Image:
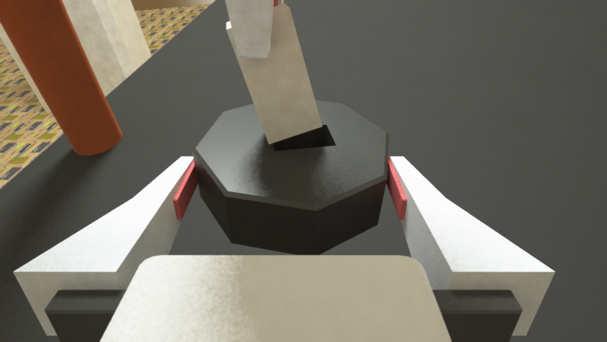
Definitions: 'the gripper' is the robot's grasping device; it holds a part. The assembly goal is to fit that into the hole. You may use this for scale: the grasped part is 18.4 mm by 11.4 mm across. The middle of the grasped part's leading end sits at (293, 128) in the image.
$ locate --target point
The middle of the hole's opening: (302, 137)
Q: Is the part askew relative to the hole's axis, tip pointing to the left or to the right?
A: Right

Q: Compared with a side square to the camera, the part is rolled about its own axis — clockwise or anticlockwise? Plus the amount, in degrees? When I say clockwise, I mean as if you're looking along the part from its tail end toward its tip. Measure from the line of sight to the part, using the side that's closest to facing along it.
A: 1° anticlockwise

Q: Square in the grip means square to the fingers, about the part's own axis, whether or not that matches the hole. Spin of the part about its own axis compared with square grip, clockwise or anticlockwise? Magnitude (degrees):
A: 16° anticlockwise

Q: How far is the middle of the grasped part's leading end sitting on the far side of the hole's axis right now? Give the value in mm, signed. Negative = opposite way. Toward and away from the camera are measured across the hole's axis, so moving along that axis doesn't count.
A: -0.1

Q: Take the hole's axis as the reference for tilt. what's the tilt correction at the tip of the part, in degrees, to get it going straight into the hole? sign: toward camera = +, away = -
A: -4°

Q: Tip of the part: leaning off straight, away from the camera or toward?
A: Toward

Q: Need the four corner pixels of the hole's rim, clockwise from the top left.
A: (269, 129), (326, 124), (336, 145), (274, 151)

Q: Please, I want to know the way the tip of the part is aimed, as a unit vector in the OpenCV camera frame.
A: [0.26, 0.81, 0.53]

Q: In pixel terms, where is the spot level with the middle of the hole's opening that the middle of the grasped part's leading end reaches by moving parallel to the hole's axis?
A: (292, 137)
